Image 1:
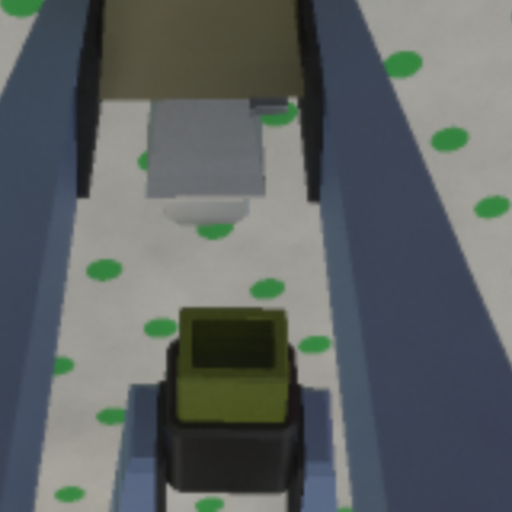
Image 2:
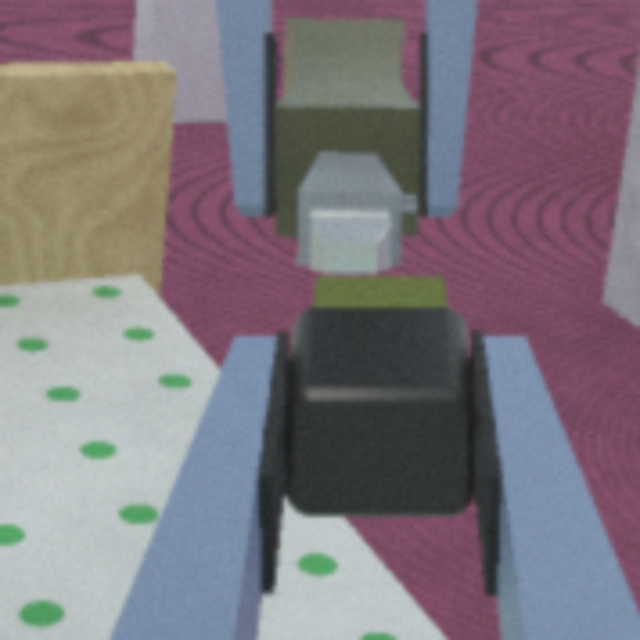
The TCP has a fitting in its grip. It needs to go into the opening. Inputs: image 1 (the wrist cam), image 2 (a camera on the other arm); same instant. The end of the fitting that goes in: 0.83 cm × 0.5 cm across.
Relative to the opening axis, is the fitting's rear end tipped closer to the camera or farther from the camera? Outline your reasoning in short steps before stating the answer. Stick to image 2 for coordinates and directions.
Tip at (350, 257)
50 mm back along its center line: (345, 116)
If it were straight, that would be at (357, 99)
The difference has a component of 17.3 px farther from the camera
At about 7.13 px/mm, that's 17.3 / 7.13 = 2.4 mm
Its rear end leans asin(2.4 / 50) = 3° that way, so its tip points closer to the camera
Final answer: farther

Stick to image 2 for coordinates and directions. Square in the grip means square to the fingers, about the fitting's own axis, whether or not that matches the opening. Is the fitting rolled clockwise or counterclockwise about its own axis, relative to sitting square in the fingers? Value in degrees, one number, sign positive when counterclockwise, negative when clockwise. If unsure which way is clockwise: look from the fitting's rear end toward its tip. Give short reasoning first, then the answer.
Across its tip, its midline runs from (323, 256) to (377, 257)
Square in the fingers, that would run from (323, 257) to (377, 256)
So it's rolled about 1° counterclockwise
Final answer: 1

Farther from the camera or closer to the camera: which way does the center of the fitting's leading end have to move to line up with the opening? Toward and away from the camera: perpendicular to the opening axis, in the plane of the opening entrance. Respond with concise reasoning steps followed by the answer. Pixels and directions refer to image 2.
Image 2: tip at (350, 257), opening at (380, 315)
Image 1: tip at (206, 210), opening at (233, 342)
Let g be the gap along the axis, d the offset away from image 2's camera, and s the offset to the right in image 2
s ≈ -3.0 mm
In image 2 it looks 6.0 mm out along the axis: 0.45 g - 0.89 d - 0.02 s = 6.0
In image 1 it looks 11.9 mm out along the axis: 0.46 g + 0.88 d + 0.07 s = 11.9
Solving: g = 19.9 mm, d = 3.4 mm
Final answer: closer

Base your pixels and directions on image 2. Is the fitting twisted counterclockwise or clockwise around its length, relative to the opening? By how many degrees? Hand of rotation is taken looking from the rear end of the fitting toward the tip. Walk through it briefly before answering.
Across its tip, its midline runs from (323, 256) to (377, 257)
Matched to the opening, that would run from (323, 257) to (377, 256)
So it's rolled about 1° counterclockwise
Final answer: counterclockwise, 1°

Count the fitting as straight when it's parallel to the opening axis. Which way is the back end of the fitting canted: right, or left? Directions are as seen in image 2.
It's canted left.

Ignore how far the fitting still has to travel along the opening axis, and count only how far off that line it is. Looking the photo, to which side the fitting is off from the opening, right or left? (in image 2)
Left

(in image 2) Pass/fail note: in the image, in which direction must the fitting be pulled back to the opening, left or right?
Right
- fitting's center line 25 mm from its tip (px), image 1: (201, 39)
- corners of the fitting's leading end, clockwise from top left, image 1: (178, 195), (234, 195), (235, 224), (178, 225)
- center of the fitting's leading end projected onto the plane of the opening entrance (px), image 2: (346, 348)
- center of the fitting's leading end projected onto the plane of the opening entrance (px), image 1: (204, 312)
